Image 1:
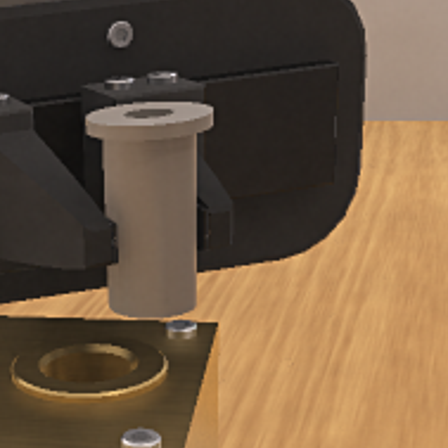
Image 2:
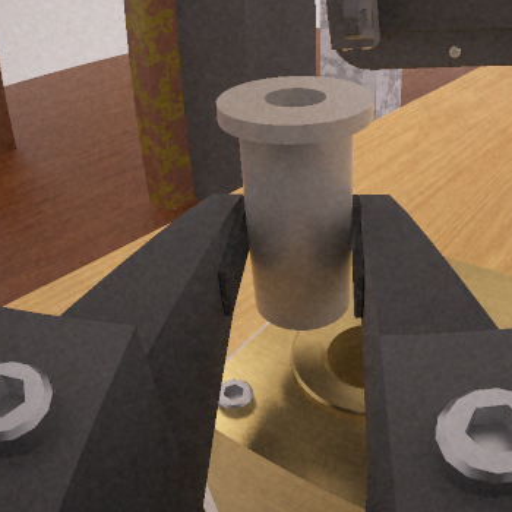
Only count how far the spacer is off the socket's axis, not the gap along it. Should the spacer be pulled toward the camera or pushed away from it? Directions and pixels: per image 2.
pulled
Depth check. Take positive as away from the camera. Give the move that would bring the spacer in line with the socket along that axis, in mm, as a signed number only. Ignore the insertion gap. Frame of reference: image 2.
-1.8
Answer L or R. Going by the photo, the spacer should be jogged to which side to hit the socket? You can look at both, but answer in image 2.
R
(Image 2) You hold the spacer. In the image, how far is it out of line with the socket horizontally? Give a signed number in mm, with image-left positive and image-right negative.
+9.9 mm
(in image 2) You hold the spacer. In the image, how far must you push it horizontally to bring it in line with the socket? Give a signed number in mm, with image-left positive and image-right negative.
-9.9 mm
